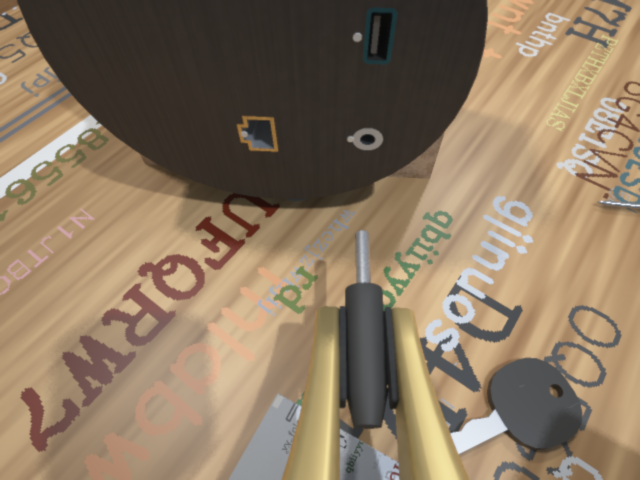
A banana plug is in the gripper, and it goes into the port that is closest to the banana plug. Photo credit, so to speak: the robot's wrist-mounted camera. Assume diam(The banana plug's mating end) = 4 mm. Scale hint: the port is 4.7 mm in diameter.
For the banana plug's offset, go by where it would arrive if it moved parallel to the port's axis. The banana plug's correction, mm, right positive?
0.9 mm
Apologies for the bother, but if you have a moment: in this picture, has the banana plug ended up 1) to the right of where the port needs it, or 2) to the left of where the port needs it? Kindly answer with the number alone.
2
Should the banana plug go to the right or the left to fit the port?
It should go to the right.
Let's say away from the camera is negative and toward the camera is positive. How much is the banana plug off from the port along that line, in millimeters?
-8.0 mm
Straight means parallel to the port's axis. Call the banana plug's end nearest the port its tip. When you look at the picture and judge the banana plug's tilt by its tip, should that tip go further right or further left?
The tip should go further right.
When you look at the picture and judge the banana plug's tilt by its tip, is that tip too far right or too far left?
The tip is too far left.
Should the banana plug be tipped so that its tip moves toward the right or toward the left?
Its tip should move toward the right.
